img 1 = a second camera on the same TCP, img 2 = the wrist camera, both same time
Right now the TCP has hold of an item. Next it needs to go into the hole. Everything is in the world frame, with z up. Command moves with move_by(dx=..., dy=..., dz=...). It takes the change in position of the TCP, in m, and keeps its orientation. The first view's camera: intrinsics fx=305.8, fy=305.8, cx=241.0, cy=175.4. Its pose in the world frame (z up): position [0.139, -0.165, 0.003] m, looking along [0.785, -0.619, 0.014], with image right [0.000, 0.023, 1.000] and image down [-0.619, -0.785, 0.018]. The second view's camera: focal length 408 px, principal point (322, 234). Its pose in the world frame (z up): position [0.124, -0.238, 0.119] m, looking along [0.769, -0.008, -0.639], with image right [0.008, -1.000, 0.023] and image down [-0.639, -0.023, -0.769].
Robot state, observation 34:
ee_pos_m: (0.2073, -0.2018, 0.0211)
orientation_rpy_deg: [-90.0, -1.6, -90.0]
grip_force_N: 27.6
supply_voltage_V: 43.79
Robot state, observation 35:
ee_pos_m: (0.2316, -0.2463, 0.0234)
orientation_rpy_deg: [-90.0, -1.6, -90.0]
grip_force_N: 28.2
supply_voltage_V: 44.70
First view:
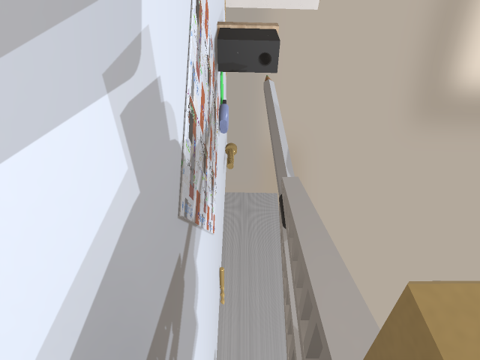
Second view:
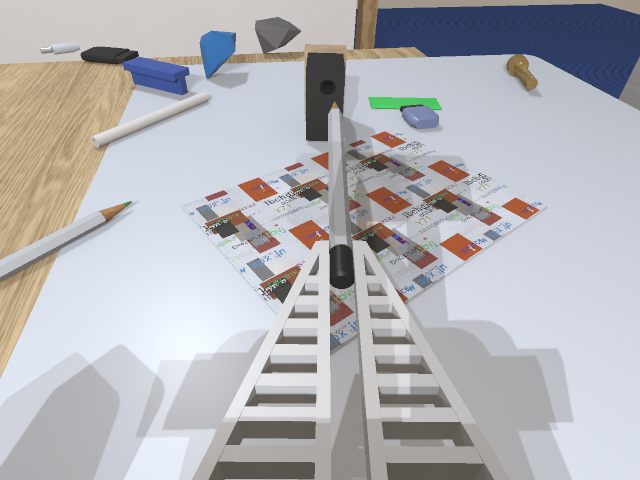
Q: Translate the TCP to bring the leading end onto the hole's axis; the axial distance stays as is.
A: move_by(dx=0.0000, dy=0.0042, dz=-0.0005)
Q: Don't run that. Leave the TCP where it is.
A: move_by(dx=0.0000, dy=0.0000, dz=0.0000)
